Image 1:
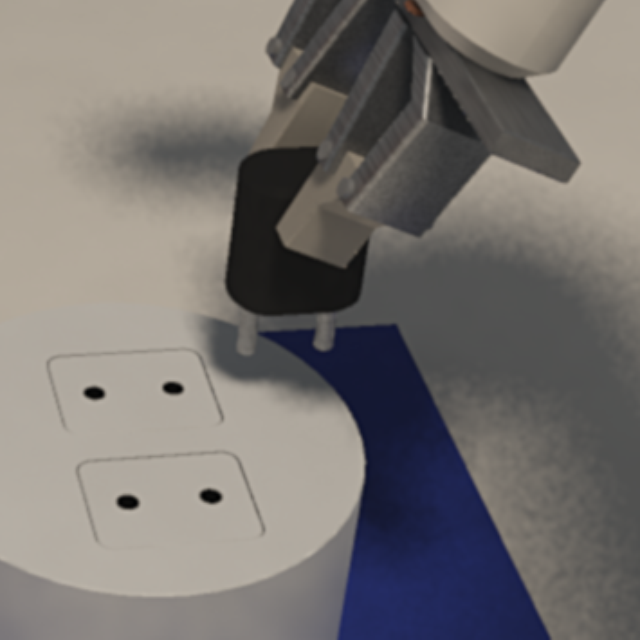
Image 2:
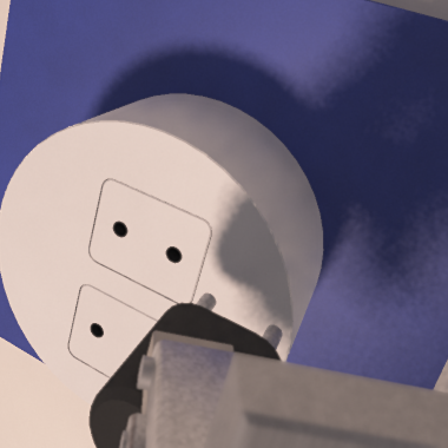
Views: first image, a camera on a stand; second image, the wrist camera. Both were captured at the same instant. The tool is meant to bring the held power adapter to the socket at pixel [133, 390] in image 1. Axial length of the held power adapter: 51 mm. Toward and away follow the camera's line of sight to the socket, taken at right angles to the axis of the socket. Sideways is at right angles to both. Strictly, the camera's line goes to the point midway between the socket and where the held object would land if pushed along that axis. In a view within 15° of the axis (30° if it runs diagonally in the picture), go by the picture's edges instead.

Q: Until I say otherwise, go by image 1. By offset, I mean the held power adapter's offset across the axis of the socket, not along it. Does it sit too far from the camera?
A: Yes.
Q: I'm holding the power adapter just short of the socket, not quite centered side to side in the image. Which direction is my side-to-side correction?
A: Leftward.
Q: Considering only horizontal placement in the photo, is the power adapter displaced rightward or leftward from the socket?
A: It's displaced rightward.
